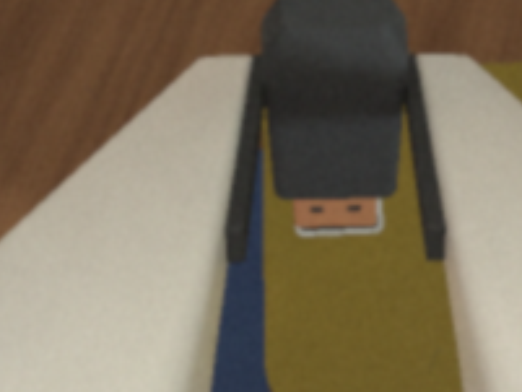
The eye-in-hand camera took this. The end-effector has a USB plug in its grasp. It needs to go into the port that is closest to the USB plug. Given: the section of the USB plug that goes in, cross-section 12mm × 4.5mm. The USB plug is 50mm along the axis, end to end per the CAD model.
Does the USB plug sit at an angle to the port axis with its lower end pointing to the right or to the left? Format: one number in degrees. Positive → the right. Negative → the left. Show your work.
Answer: Lower end at x=335, y=212
50 mm back along its center line: x=334, y=8
If it were straight, that would be at x=333, y=44
The difference has a component of 0.5 px to the right
At about 8.95 px/mm, that's 0.5 / 8.95 = 0.1 mm
Its rear end leans asin(0.1 / 50) = 0° that way
So: 0

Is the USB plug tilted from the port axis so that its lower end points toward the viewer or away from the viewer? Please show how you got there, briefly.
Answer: If it were straight, the USB plug would be seen about 21° from end-on
It's seen about 27° from end-on
Its rear end leans 27 - 21 = 6° away from the viewer, so its lower end points toward the viewer
So: toward

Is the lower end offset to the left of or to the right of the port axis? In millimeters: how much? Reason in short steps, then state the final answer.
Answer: Lower end at x=335, y=212, port at x=338, y=214
Gap along the axis ≈ 12.1 mm
Pushed straight in, it lands at x=335, y=241
Its miss has a component of 3.5 px to the left
Scale that way ≈ 6.26 px/mm
Offset = 3.5 / 6.26 = 0.6 mm
So: 0.6 mm left

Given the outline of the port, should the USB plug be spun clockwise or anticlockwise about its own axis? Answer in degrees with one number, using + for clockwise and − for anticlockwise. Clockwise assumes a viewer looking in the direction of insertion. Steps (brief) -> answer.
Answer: Across its lower end, its midline runs from x=294, y=213 to x=375, y=212
Matched to the port, that would run from x=294, y=214 to x=375, y=211
So it's rolled about 1° clockwise
So: -1

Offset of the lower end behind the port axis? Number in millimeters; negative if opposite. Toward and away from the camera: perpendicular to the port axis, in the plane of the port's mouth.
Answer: -4.4

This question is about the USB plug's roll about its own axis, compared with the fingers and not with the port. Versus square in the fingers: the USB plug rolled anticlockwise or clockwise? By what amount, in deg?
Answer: 1° anticlockwise
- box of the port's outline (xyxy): [299, 198, 378, 231]
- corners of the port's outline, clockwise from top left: x=299, y=202, x=376, y=198, x=378, y=227, x=300, y=231
